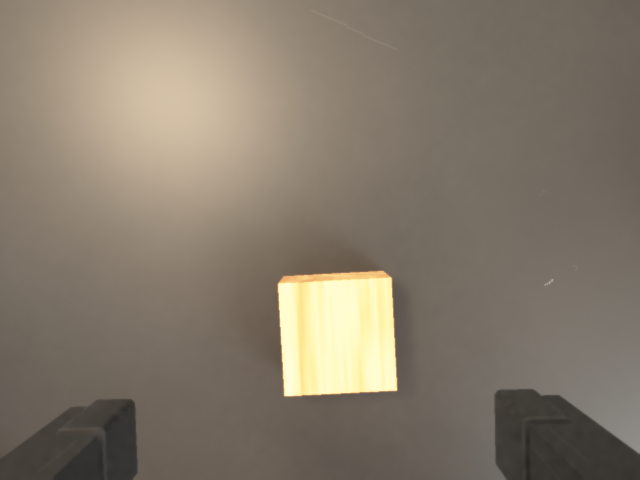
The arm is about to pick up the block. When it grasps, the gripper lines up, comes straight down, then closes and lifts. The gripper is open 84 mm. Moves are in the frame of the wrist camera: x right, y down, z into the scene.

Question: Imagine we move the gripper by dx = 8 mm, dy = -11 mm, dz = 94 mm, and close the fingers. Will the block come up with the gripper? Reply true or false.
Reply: false

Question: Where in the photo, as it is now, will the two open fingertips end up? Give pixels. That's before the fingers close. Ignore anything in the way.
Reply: [235, 326] and [439, 321]

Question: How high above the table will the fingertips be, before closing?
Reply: 39 mm

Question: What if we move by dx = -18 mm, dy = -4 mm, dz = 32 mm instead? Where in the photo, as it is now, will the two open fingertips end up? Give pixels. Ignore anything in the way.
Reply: [112, 383] and [396, 376]

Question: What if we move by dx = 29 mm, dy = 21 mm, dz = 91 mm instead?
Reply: [286, 406] and [493, 401]

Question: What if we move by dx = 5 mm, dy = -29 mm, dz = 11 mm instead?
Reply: [170, 309] and [499, 300]

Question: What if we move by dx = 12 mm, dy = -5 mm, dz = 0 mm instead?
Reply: [186, 416] and [544, 407]

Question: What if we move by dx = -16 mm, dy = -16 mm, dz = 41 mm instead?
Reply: [131, 336] and [400, 329]

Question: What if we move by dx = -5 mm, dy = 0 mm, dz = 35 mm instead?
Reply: [160, 394] and [439, 387]

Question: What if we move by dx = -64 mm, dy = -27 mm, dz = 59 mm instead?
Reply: [12, 294] and [254, 288]
